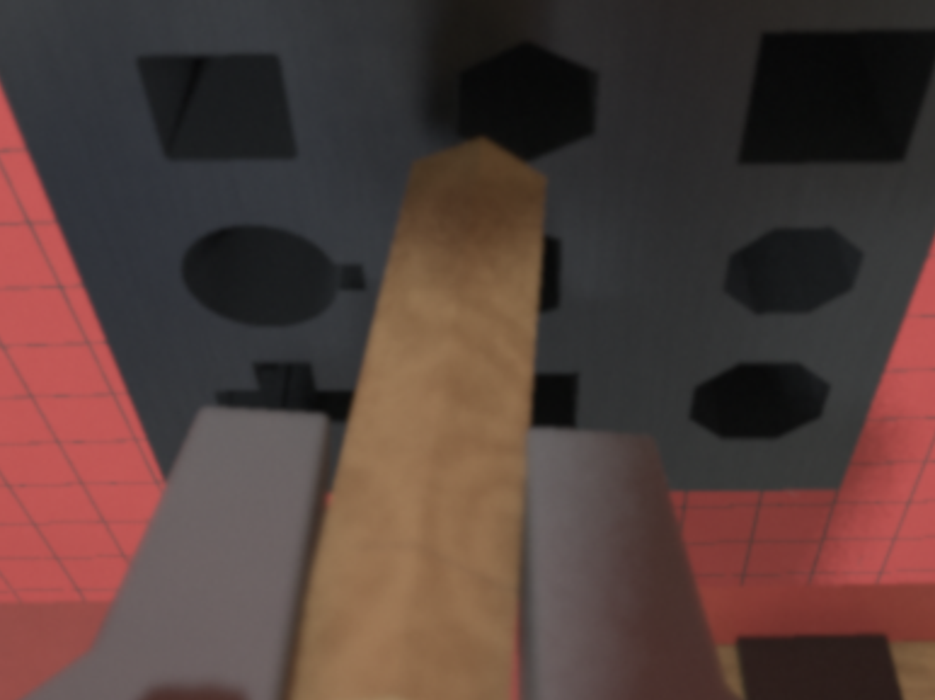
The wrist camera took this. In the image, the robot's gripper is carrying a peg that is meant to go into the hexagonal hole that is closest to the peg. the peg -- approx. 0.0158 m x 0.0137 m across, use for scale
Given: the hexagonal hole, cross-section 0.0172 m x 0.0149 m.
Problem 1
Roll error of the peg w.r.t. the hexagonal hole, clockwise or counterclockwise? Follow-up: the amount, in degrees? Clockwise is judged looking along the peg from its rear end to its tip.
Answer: clockwise, 6 degrees
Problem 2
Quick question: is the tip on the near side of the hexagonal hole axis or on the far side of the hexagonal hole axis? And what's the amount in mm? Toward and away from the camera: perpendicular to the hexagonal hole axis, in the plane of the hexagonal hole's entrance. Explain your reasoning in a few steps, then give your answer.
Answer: Tip at (476, 200), hexagonal hole at (526, 105)
Gap along the axis ≈ 7.3 mm
Pushed straight in, it lands at (476, 152)
Its miss has a component of 46.5 px to the far side
Scale that way ≈ 6.95 px/mm
Offset = 46.5 / 6.95 = 6.7 mm
Answer: far side, 6.7 mm
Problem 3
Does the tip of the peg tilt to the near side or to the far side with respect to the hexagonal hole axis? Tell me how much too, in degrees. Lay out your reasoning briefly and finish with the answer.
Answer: If it were straight, the peg would be seen about 46° from end-on
It's seen about 37° from end-on
Its rear end leans 46 - 37 = 9° to the near side, so its tip points to the far side
Answer: far side, 9 degrees
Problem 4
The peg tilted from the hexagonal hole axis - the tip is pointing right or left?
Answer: right
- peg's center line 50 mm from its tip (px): (407, 645)
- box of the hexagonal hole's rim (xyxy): [454, 43, 598, 160]
